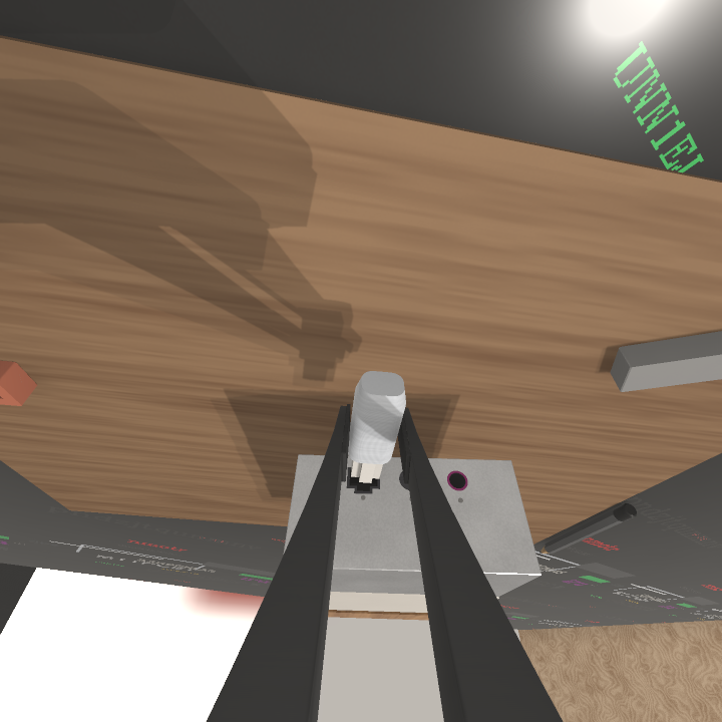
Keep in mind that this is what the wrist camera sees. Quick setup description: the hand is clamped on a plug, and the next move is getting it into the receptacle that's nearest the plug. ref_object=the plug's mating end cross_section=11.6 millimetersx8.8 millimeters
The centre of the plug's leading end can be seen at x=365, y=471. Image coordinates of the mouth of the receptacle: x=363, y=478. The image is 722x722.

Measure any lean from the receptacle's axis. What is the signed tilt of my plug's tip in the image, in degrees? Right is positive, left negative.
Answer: -5°

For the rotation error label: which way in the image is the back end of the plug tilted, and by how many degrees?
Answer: Right, 5°

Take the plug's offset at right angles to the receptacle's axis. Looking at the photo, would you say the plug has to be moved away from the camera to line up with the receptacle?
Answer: Yes

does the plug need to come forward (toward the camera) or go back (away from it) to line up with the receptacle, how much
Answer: back, 0.7 mm

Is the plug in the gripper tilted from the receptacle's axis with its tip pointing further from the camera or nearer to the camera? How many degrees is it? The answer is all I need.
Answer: nearer, 9 deg

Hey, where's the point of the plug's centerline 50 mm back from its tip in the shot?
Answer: x=382, y=385

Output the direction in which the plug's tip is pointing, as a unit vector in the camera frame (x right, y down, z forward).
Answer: [-0.11, 0.75, 0.65]

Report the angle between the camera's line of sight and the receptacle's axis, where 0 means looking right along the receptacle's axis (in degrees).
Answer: 23 deg

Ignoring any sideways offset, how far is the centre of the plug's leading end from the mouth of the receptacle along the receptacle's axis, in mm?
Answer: 9.0 mm

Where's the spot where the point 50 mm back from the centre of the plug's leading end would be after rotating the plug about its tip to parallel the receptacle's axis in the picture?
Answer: x=368, y=403

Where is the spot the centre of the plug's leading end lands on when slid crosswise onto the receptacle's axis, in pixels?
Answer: x=363, y=469

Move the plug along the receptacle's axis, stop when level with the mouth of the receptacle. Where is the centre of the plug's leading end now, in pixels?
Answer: x=364, y=479
